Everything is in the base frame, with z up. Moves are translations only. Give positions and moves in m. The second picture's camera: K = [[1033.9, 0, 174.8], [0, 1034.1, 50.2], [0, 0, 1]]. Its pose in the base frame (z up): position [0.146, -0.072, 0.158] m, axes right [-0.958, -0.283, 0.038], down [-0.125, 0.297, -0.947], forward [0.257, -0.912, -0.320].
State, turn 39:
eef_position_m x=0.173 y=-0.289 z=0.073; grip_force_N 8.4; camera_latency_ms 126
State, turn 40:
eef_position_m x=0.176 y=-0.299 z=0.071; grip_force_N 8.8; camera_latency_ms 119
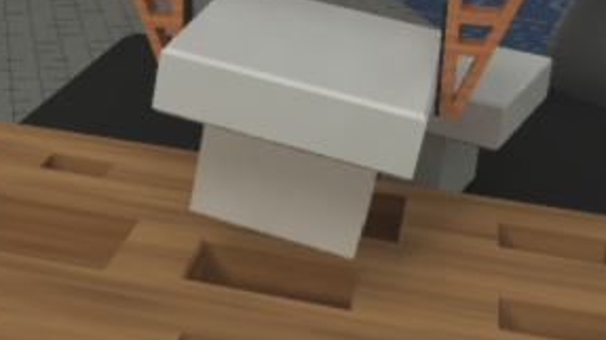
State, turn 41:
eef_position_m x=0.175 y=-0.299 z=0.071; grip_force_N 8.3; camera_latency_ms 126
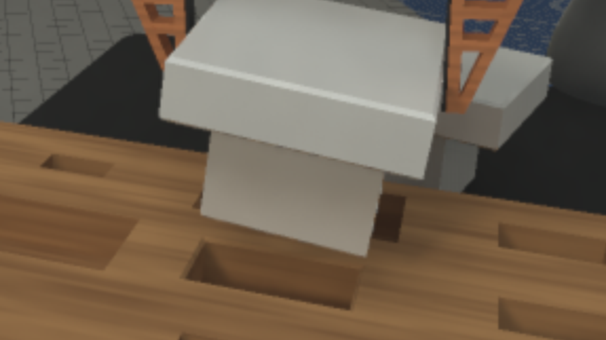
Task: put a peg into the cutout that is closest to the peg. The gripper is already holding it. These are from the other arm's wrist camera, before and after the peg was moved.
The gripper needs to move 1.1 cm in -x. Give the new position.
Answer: x=0.164 y=-0.299 z=0.071

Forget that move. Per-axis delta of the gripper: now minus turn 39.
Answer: x=0.002 y=-0.010 z=-0.002

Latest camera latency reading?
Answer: 126 ms

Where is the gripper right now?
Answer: x=0.175 y=-0.299 z=0.071
